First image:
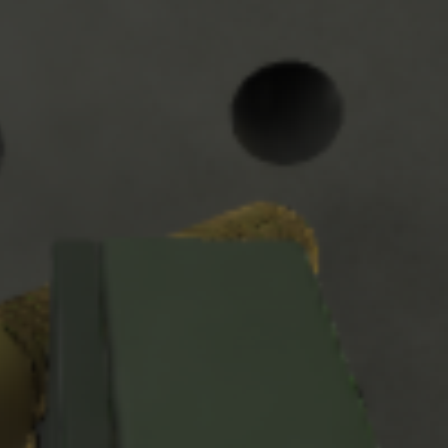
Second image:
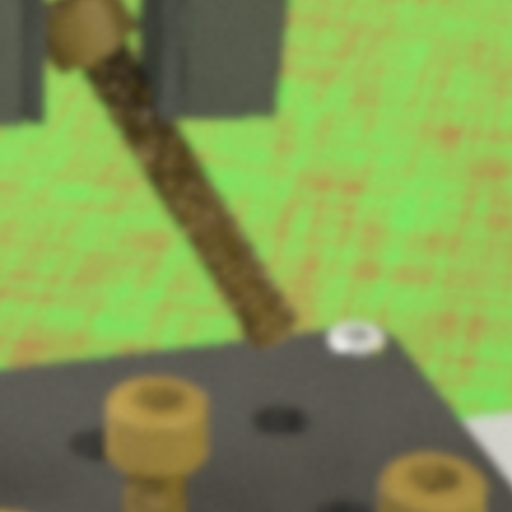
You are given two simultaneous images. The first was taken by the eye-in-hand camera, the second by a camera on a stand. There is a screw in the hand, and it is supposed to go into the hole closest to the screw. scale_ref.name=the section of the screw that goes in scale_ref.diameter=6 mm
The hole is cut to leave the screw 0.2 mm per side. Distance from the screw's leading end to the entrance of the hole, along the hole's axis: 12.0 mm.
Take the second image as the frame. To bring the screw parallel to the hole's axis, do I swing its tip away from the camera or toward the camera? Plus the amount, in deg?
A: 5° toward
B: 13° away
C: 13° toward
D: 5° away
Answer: D
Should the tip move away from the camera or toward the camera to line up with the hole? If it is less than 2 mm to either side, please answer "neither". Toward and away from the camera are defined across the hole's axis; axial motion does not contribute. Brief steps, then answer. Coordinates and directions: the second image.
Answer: The second image: tip at (275, 334), hole at (280, 420)
The first image: tip at (271, 254), hole at (286, 113)
Let g be the gap along the axis, d the offset away from the second image's camera, and s the offset to the right in the second image
s ≈ -1.0 mm
In the second image it looks 8.6 mm out along the axis: 0.87 g + 0.5 d = 8.6
In the first image it looks 7.2 mm out along the axis: 0.4 g - 0.81 d + 0.43 s = 7.2
Solving: g = 11.9 mm, d = -3.5 mm
Final answer: away
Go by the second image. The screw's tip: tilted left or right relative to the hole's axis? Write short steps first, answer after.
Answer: Tip at (275, 334)
30 mm back along its center line: (121, 86)
If it were straight, that would be at (289, 57)
The difference has a component of 167.8 px left
At about 10.37 px/mm, that's 167.8 / 10.37 = 16.2 mm
Its rear end leans asin(16.2 / 30) = 33° that way, so its tip points right
Final answer: right
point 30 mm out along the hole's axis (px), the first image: (343, 356)
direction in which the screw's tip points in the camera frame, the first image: [0.51, -0.19, 0.84]
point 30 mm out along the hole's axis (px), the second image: (294, 157)
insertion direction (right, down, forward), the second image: [-0.04, 0.89, 0.45]
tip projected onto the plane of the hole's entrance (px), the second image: (270, 437)
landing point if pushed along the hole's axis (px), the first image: (253, 164)
